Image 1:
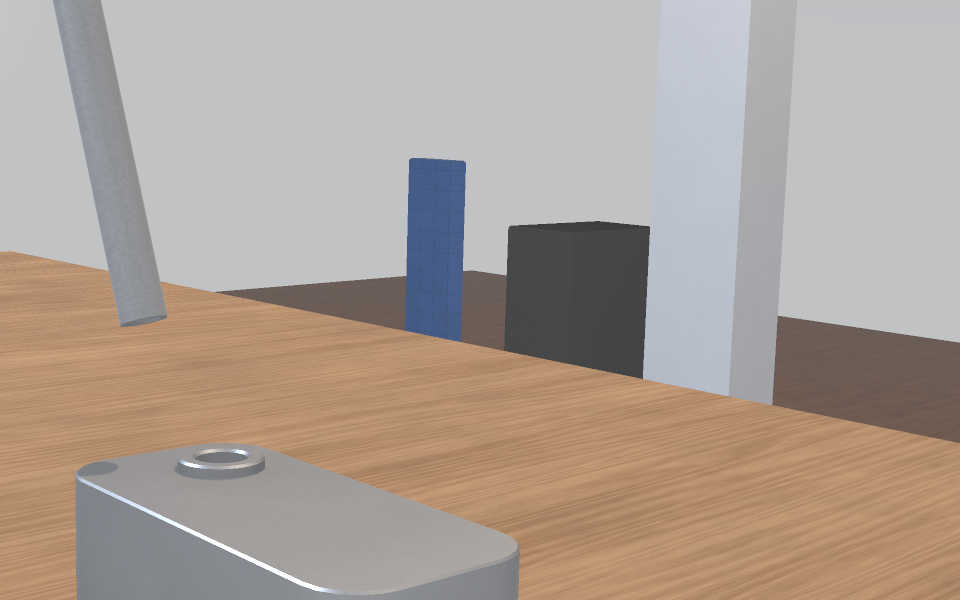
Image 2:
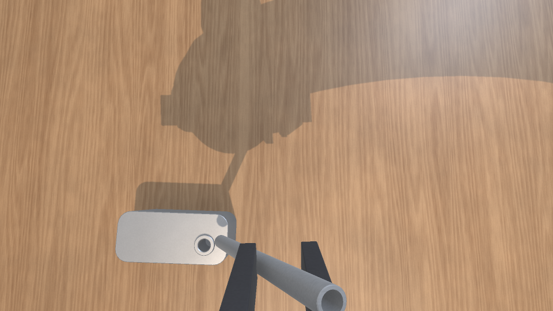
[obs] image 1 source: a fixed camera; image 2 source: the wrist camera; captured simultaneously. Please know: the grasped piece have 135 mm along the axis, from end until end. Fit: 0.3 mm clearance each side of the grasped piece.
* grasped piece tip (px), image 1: (143, 321)
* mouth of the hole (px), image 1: (221, 455)
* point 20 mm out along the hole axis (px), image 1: (222, 330)
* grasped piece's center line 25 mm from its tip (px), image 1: (112, 171)
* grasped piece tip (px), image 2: (220, 241)
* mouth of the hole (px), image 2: (204, 245)
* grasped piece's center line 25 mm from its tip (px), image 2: (229, 246)
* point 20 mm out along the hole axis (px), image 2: (196, 250)
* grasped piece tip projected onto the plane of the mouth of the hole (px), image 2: (226, 237)
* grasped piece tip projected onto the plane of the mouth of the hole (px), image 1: (144, 442)
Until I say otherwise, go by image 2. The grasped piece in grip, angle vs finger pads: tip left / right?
left
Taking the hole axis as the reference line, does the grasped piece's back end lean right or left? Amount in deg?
right, 20.1 degrees
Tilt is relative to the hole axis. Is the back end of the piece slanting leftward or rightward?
It slants rightward.
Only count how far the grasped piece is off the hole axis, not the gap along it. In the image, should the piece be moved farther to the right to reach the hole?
No
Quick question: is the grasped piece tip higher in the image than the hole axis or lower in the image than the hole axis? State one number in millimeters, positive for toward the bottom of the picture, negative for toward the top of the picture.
-5
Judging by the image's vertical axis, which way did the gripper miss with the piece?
Up
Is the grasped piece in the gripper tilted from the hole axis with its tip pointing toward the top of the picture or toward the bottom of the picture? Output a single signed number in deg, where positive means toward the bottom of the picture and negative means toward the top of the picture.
1.2
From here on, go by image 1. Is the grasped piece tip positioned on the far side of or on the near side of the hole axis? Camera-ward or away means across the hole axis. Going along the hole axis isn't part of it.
far side
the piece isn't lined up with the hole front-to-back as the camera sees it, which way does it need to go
forward, toward the camera
